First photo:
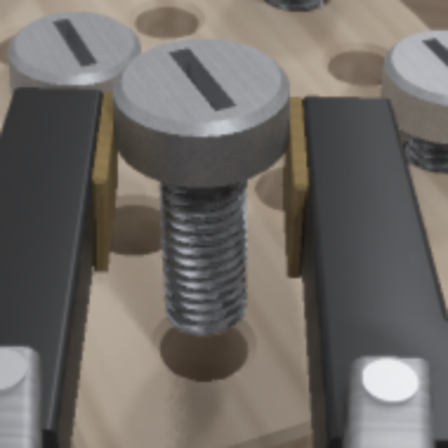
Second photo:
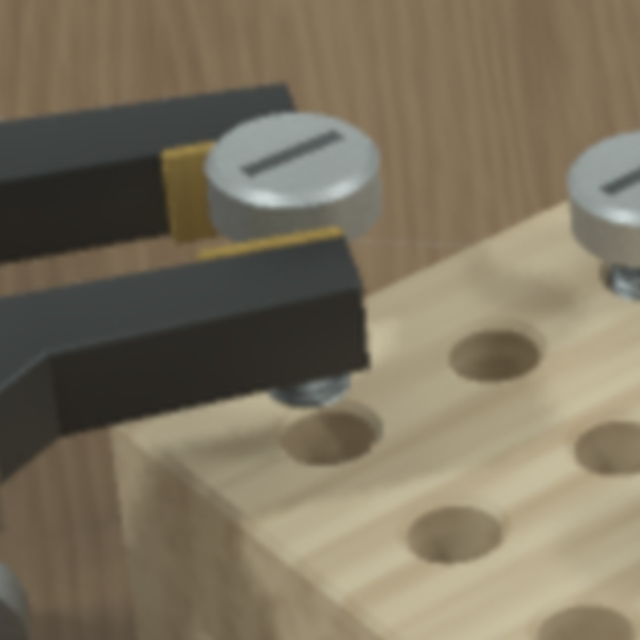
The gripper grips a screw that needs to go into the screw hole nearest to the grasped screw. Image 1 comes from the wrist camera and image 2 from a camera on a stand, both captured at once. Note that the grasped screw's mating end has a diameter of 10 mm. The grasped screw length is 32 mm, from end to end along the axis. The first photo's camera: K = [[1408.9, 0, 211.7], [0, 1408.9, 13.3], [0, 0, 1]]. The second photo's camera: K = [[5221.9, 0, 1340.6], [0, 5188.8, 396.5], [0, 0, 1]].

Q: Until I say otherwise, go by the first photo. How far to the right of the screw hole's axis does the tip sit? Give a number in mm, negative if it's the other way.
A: 0
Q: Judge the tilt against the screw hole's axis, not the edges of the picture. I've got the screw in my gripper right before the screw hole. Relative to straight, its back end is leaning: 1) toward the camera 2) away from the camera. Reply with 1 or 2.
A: 2
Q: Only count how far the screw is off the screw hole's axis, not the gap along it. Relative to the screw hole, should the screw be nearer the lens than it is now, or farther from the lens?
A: Farther
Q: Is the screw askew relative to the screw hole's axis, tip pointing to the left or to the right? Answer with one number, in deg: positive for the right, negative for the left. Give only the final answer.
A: 2
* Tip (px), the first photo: (205, 309)
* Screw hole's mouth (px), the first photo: (204, 342)
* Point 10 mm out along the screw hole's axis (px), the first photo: (206, 280)
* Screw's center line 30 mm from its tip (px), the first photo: (201, 94)
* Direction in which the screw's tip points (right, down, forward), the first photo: [0.01, 0.87, 0.49]
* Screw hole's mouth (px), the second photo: (327, 431)
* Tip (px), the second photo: (308, 387)
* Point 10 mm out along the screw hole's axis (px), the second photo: (320, 363)
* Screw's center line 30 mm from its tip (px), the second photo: (293, 168)
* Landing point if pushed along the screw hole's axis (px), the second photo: (313, 434)
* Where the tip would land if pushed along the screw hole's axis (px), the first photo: (204, 352)
